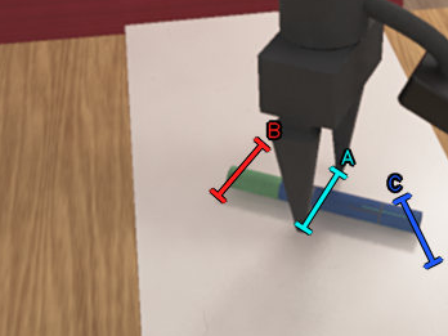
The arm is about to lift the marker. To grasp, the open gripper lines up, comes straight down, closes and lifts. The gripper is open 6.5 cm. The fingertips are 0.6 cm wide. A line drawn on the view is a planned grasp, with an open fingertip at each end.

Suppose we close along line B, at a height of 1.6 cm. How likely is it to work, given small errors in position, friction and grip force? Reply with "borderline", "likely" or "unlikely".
unlikely
